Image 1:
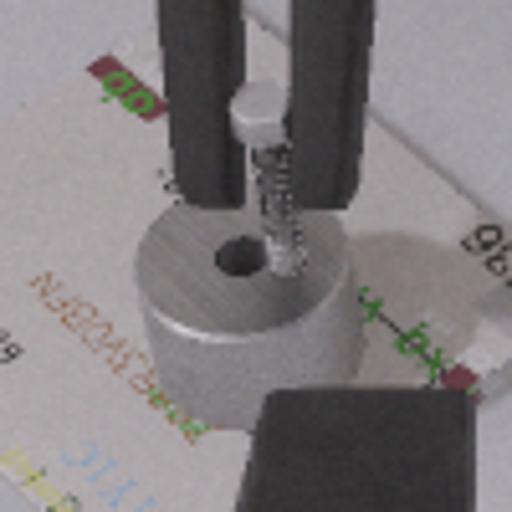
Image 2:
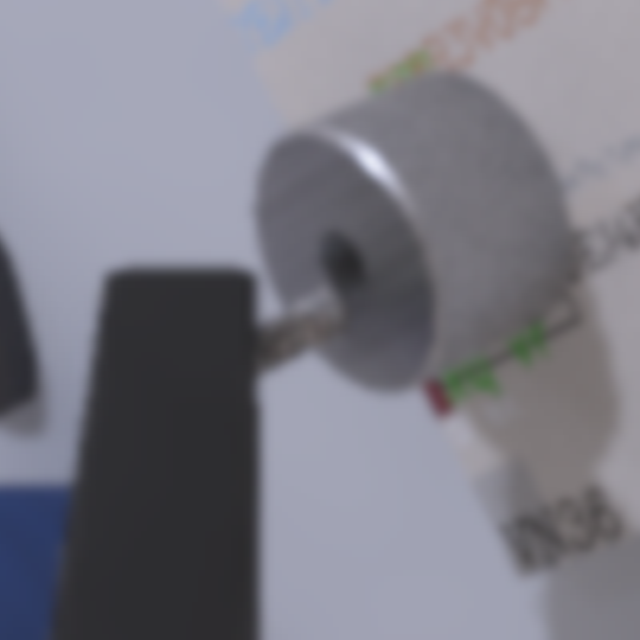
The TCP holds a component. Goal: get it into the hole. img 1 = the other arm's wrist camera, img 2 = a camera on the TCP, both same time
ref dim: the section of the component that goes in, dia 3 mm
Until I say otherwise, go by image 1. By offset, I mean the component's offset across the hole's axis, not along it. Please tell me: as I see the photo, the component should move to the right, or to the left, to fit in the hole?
To the left
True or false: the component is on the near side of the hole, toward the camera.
True
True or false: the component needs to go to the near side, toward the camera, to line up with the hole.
False
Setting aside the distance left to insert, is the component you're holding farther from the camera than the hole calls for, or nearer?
Nearer
